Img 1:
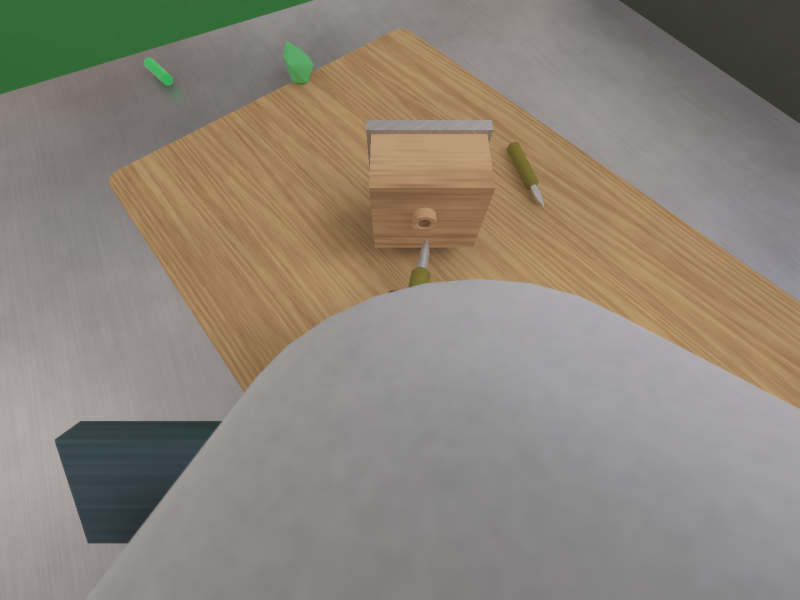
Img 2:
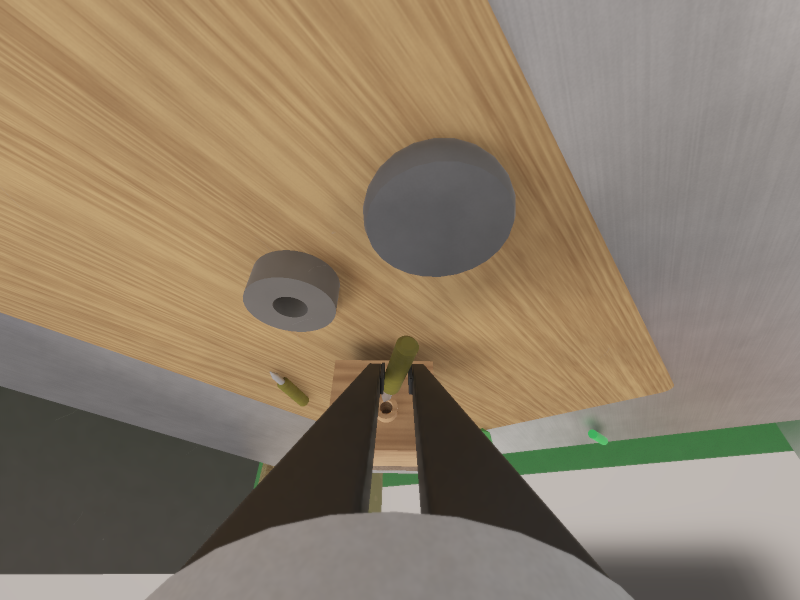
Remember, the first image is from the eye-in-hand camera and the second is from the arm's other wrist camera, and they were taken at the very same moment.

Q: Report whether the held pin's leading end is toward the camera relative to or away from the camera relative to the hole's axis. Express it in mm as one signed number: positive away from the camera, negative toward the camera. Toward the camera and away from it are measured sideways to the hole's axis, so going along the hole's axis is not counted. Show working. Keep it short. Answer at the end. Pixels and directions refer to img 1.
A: Img 1: tip at x=426, y=238, hole at x=424, y=224
Img 2: tip at x=383, y=401, hole at x=386, y=407
Let g be the gap along the axis, d the offset away from img 1's camera, and s the offset to the right in img 1
s ≈ 1.1 mm
In img 1 it looks 7.8 mm out along the axis: 0.81 g + 0.59 d = 7.8
In img 2 it looks 3.2 mm out along the axis: 0.35 g + 0.94 d - 0.03 s = 3.2
Solving: g = 9.8 mm, d = -0.2 mm
Answer: -0.2
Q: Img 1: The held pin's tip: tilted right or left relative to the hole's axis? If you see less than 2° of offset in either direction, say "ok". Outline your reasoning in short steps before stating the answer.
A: Tip at x=426, y=238
20 mm back along its center line: x=421, y=270
If it were straight, that would be at x=428, y=271
The difference has a component of 7.0 px left
At about 1.9 px/mm, that's 7.0 / 1.9 = 3.7 mm
Its rear end leans asin(3.7 / 20) = 11° that way, so its tip points right
Answer: right
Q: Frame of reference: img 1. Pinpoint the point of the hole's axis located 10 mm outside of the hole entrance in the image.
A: x=424, y=239
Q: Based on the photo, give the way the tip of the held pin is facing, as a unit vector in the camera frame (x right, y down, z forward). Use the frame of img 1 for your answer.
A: [0.18, -0.90, 0.39]
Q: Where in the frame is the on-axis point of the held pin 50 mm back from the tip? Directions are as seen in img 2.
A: x=401, y=359
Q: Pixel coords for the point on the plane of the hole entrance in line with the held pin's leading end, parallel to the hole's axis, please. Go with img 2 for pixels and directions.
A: x=384, y=407
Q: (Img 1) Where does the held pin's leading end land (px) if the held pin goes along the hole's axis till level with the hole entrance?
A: x=426, y=224
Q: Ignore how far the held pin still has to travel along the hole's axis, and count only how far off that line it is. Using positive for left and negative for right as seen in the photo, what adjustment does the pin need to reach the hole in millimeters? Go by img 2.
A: -1.1 mm
